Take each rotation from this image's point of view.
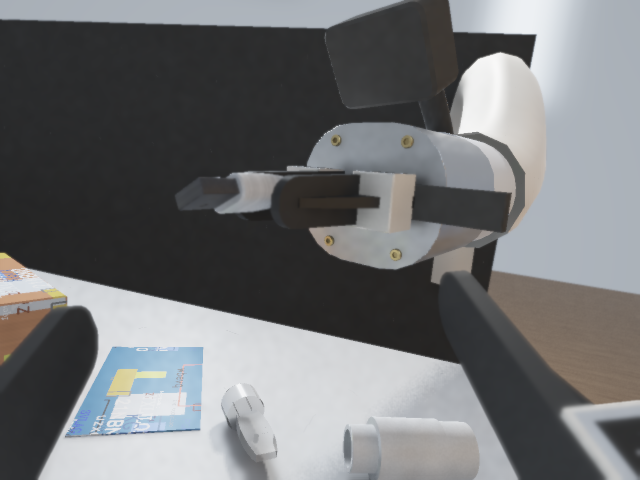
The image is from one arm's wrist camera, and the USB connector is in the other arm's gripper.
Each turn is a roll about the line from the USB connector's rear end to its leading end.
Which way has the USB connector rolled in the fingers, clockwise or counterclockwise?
counterclockwise
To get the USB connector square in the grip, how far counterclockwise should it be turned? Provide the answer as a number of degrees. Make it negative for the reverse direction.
-27
